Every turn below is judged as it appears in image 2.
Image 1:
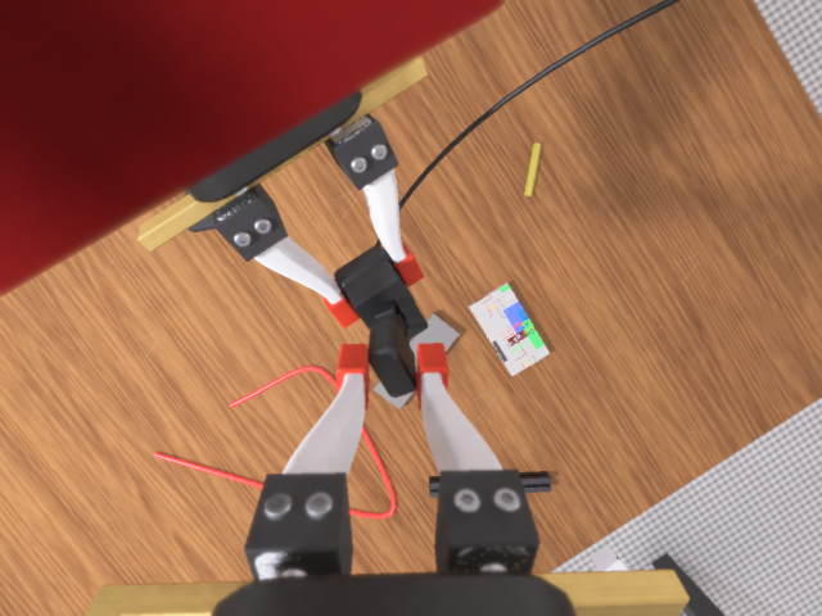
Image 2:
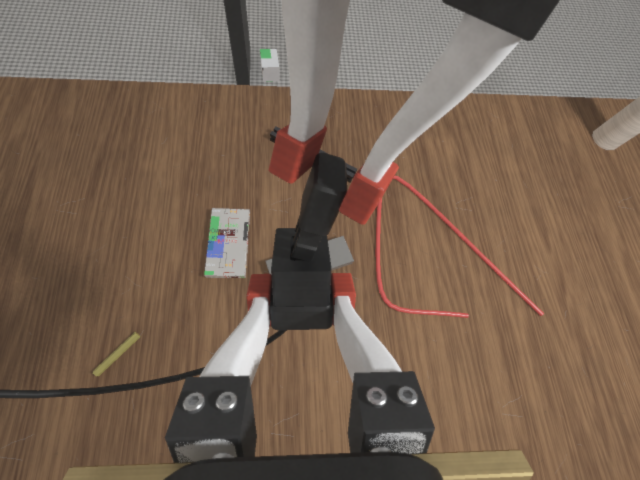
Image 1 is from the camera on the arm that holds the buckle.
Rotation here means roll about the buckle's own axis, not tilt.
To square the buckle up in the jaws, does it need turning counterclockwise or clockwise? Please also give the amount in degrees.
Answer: 24° clockwise
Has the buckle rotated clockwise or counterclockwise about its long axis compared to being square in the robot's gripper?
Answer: counterclockwise
